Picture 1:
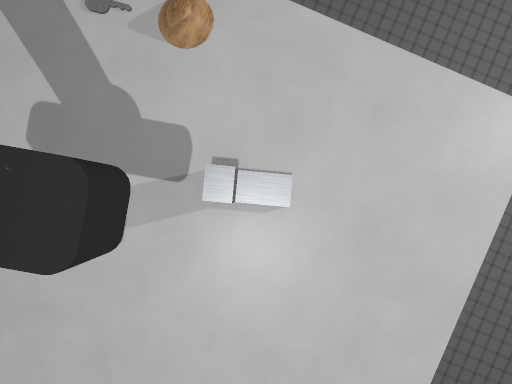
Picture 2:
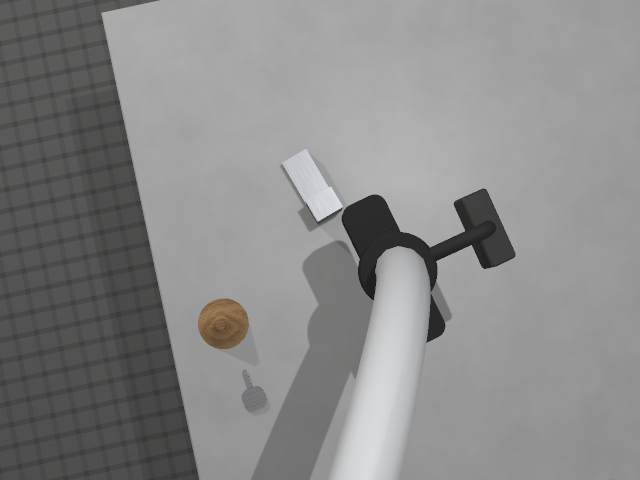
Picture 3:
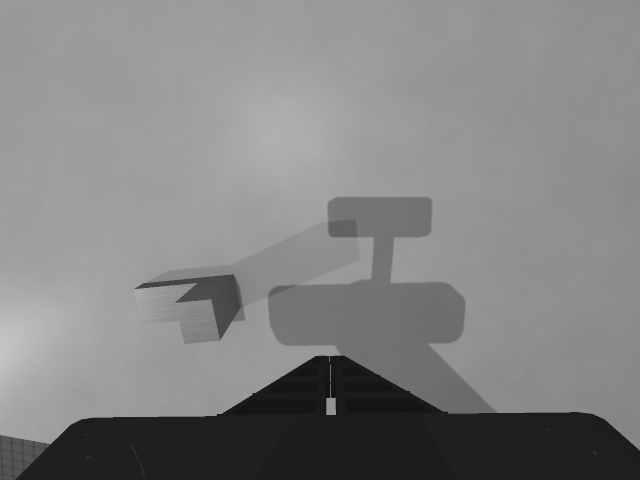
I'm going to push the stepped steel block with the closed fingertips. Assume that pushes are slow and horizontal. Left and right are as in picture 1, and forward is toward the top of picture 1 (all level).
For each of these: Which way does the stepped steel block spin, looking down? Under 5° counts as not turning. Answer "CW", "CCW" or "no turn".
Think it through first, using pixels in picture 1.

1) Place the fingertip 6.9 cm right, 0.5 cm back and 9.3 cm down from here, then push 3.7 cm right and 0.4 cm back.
Center of mass: (237, 186)
Path: (184, 195) to (222, 199)
Looking along the push, its line passes 1.5 cm right of the center of mass.
Pushing on the right turns it counterclockwise.
Answer: CCW
